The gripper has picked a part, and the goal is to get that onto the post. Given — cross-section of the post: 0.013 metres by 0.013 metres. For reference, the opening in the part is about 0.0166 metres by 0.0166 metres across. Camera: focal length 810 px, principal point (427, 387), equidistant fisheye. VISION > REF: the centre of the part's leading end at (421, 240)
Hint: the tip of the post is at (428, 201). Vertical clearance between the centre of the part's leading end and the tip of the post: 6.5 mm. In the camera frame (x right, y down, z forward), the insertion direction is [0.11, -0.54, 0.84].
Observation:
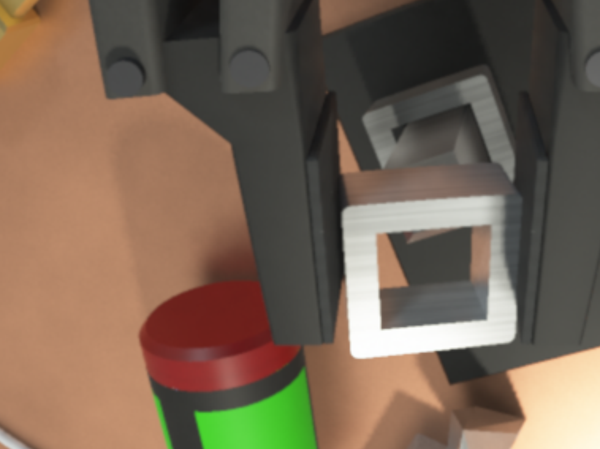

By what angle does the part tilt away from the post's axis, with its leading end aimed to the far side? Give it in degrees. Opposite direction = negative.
-1

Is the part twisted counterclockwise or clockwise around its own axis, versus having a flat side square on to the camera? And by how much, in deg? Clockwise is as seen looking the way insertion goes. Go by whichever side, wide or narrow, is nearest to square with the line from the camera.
16° clockwise

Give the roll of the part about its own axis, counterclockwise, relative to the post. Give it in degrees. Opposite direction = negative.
-20

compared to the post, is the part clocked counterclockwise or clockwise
clockwise

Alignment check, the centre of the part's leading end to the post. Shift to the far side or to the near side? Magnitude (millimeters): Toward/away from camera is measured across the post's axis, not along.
4.2 mm to the near side

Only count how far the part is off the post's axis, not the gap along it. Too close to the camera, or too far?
Too far.

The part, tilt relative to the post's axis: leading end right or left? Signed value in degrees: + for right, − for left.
-17

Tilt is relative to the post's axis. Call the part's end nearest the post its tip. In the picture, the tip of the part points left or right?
left
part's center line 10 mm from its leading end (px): (431, 271)
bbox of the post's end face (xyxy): [393, 168, 464, 233]
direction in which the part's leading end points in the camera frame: [-0.17, -0.61, 0.77]
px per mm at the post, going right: 6.1
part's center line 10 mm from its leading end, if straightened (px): (413, 265)
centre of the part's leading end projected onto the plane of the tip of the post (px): (425, 225)
